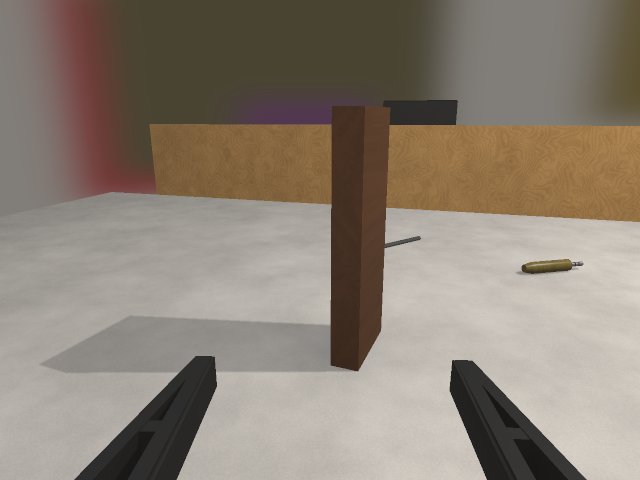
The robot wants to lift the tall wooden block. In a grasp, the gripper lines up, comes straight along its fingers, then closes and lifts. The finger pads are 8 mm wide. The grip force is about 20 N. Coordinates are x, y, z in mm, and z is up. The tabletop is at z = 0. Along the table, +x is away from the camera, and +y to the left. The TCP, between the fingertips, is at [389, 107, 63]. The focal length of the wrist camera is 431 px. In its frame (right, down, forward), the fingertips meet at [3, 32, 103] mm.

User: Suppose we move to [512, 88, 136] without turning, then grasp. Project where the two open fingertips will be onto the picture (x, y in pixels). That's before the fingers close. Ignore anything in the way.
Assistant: [306, 85] and [426, 84]

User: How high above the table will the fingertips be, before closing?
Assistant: 136 mm

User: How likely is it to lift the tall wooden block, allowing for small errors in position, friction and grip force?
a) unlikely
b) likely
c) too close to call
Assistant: a
